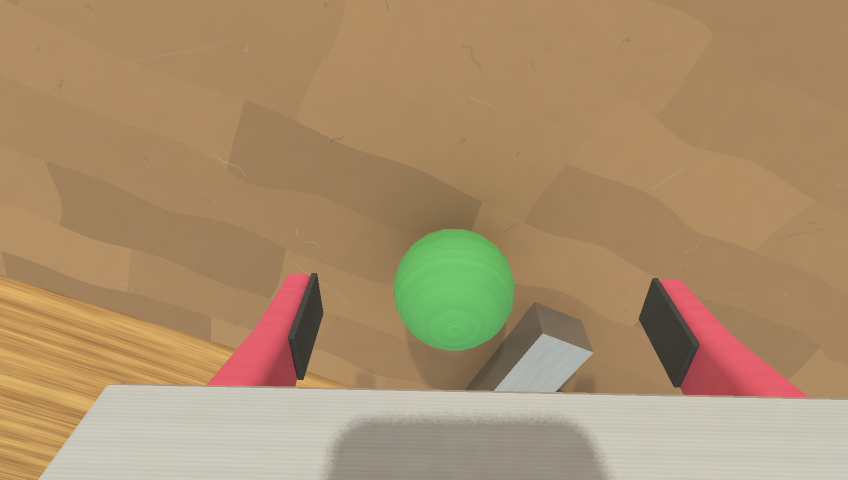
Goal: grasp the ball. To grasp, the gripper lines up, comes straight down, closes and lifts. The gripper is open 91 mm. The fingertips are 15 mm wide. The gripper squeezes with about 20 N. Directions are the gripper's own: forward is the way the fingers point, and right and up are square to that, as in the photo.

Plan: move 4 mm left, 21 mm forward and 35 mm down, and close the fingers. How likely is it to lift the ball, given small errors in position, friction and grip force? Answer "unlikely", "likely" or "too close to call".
too close to call

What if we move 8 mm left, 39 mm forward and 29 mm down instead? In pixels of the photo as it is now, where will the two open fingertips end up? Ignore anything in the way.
(329, 285) and (565, 288)

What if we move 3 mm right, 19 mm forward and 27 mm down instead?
(349, 316) and (612, 321)

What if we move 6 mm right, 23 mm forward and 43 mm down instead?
(363, 341) and (608, 345)

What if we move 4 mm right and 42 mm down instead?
(347, 390) and (622, 395)
